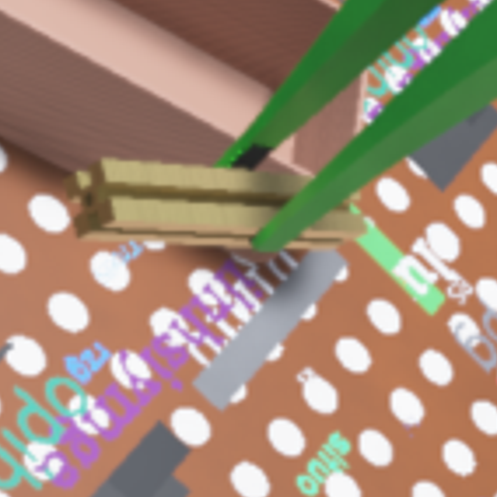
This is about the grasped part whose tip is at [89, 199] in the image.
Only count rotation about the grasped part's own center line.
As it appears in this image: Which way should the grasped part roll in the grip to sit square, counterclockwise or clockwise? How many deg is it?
20° counterclockwise

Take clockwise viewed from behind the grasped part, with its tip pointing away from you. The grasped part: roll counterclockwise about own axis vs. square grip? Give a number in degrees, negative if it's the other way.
+20

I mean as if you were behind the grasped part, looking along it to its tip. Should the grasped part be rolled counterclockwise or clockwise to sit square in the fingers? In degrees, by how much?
20° clockwise
